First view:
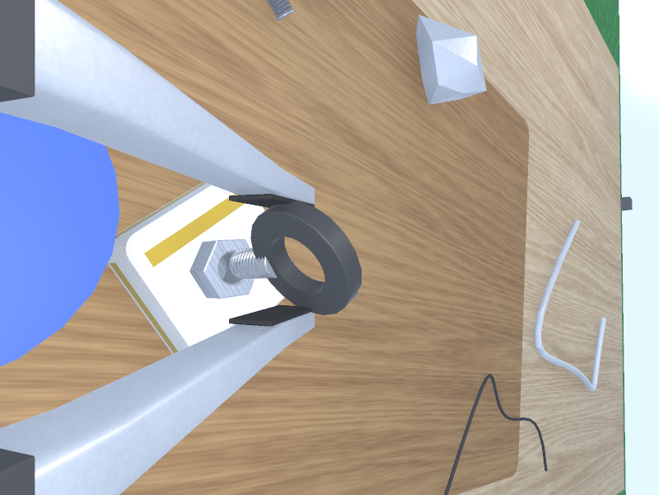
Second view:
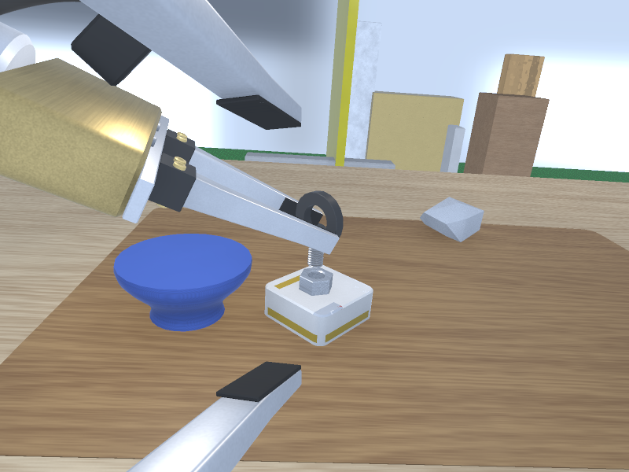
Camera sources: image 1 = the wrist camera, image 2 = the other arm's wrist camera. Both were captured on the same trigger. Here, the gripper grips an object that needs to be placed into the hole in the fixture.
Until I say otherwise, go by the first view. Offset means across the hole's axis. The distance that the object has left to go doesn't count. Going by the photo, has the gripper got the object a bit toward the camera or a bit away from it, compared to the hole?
A bit toward the camera, 1 mm.

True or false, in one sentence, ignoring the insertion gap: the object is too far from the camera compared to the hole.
False, it is not too far from the camera.

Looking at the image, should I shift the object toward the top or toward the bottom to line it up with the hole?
Shift it toward the bottom of the image.
